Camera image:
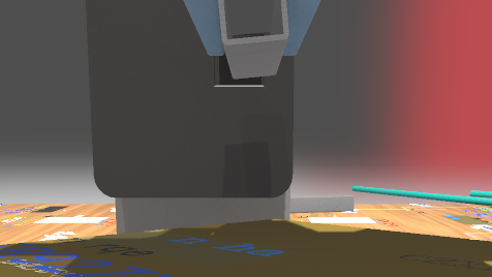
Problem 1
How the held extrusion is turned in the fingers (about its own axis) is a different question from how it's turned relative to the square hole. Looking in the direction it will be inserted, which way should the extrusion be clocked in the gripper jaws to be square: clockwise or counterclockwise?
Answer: Clockwise
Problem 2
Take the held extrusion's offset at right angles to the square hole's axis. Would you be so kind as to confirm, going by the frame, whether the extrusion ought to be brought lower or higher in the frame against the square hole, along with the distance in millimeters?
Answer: Lower, 0.7 mm
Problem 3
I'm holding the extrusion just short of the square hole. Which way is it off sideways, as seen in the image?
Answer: Right.
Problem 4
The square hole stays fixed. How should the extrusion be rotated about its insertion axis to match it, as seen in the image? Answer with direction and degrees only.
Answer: clockwise 5 degrees
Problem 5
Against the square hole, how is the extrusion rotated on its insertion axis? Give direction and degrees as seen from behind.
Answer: Anticlockwise 5°
